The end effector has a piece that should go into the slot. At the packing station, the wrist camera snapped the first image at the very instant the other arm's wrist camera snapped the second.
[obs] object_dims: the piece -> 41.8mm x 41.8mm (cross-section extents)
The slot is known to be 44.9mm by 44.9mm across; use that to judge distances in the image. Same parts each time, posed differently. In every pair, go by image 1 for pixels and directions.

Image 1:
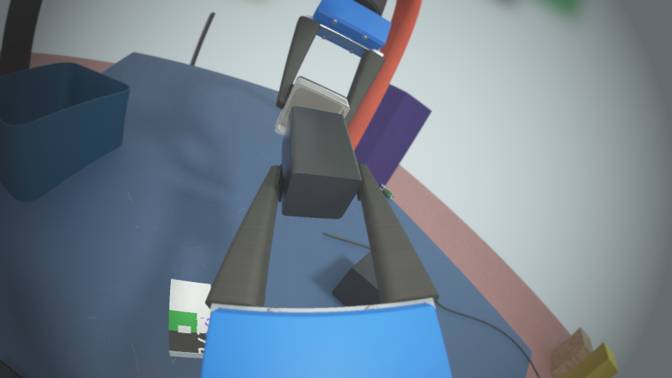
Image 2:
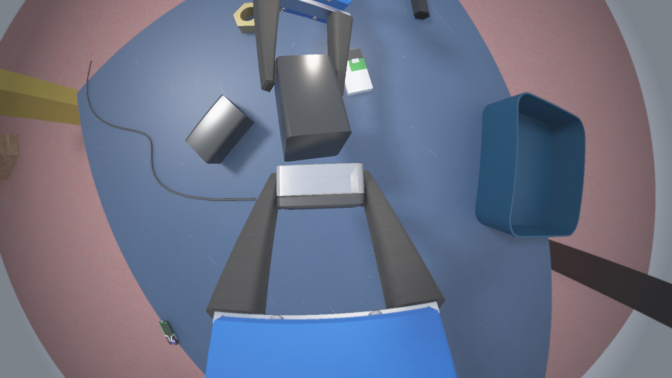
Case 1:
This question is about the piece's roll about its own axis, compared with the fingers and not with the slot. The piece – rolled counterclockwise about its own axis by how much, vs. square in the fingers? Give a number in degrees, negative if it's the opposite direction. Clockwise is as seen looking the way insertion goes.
-16
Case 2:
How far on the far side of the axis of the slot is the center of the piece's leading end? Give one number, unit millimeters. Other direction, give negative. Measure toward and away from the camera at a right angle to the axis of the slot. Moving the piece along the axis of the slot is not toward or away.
3
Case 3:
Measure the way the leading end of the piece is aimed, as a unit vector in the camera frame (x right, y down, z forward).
[-0.14, -0.77, 0.62]
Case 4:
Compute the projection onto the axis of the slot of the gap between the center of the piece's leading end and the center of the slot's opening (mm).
17 mm

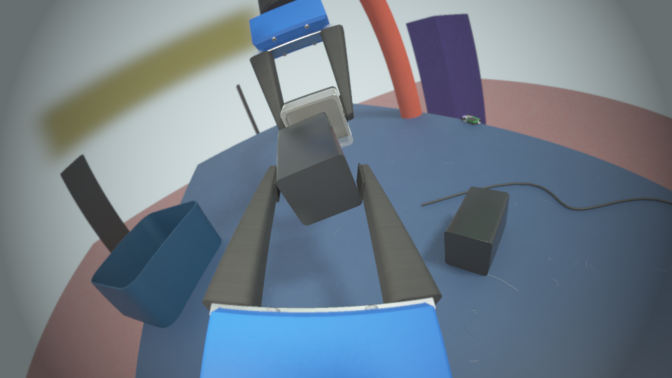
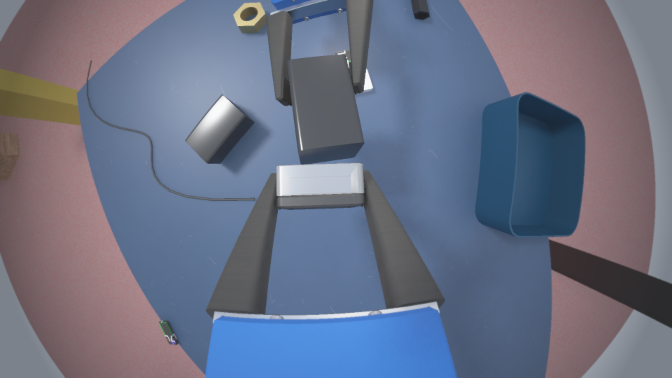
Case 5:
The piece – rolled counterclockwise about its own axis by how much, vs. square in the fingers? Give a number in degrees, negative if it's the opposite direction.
22
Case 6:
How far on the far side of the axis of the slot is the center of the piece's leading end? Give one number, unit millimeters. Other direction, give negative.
6
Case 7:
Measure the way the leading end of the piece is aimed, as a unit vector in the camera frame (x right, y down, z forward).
[-0.18, -0.61, 0.77]
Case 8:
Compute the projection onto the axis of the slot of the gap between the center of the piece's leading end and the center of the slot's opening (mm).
12 mm

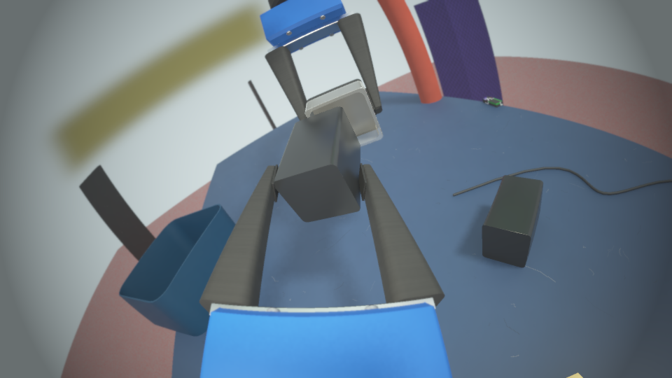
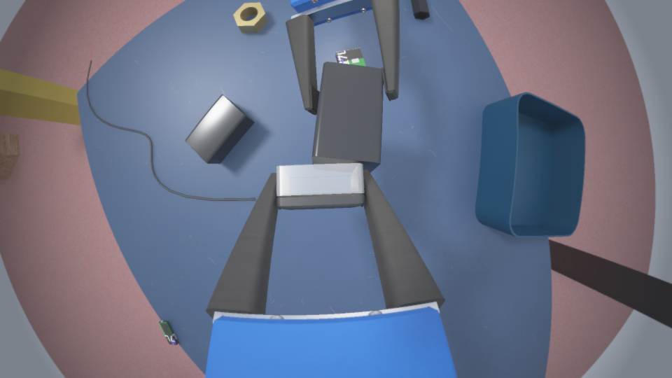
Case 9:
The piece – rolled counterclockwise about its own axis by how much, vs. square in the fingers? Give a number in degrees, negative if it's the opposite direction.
26
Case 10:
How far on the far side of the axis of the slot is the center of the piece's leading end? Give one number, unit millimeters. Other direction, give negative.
6
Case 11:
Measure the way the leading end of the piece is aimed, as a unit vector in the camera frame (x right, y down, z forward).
[0.07, -0.72, 0.69]
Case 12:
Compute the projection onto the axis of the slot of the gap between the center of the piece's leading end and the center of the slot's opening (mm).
3 mm

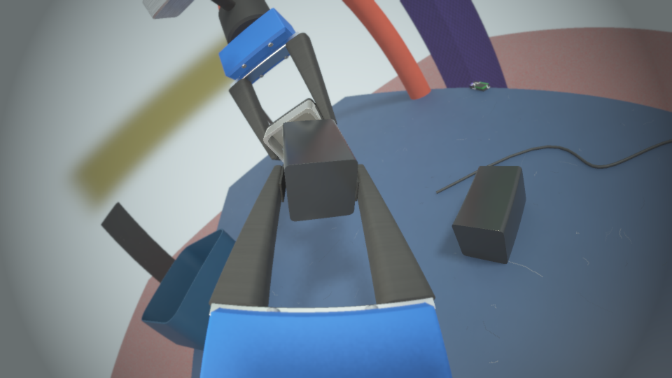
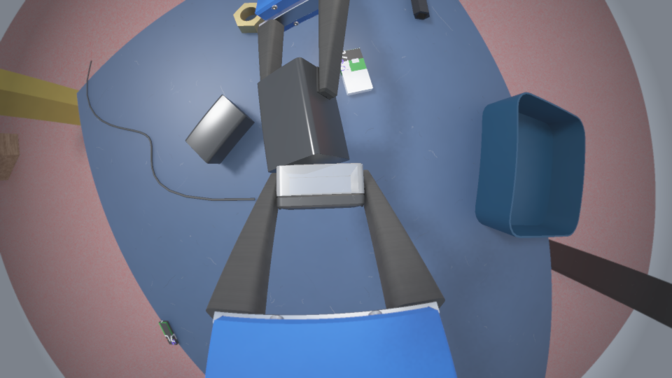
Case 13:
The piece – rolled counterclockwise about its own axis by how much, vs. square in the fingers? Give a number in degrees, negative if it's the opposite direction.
0
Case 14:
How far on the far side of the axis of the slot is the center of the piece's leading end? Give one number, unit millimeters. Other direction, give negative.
-4
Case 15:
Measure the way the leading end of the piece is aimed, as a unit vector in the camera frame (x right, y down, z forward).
[-0.20, -0.58, 0.79]
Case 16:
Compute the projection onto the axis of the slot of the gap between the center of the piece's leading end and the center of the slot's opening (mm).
4 mm

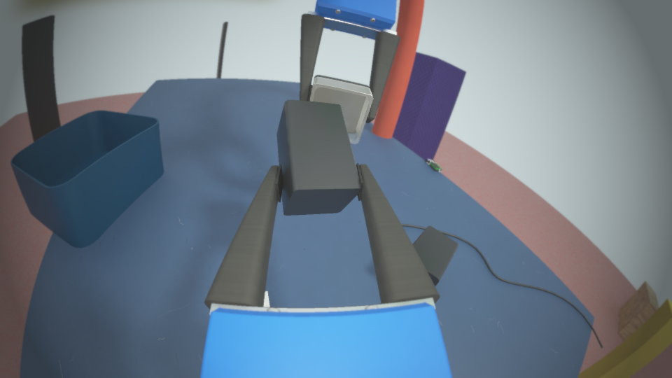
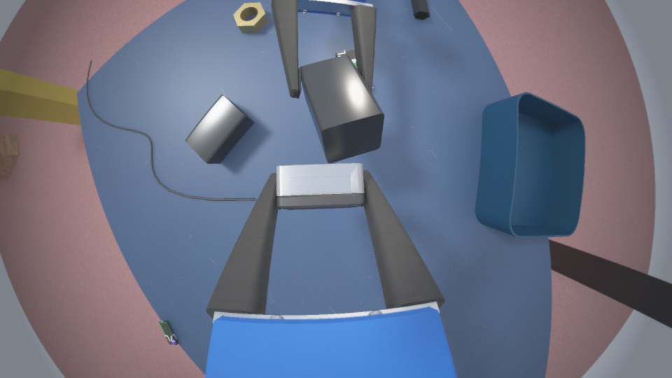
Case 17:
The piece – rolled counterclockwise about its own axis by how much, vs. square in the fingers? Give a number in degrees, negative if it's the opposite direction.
-17
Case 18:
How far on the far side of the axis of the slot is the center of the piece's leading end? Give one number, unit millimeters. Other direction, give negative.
-5
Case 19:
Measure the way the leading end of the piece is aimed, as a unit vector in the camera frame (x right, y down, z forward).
[-0.17, -0.90, 0.39]
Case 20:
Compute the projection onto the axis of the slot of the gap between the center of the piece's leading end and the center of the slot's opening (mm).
21 mm

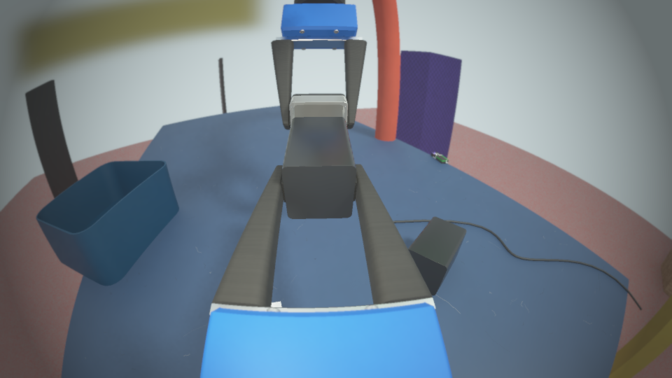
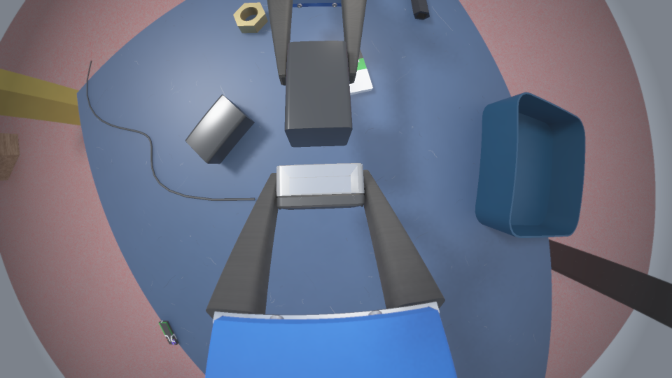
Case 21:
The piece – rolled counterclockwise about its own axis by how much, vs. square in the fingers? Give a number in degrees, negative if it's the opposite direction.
0
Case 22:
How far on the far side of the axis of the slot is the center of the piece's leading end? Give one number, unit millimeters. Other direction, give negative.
0
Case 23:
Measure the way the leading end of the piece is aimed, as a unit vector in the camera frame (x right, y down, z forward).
[-0.06, -0.64, 0.76]
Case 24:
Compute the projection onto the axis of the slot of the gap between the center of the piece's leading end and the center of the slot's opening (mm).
23 mm
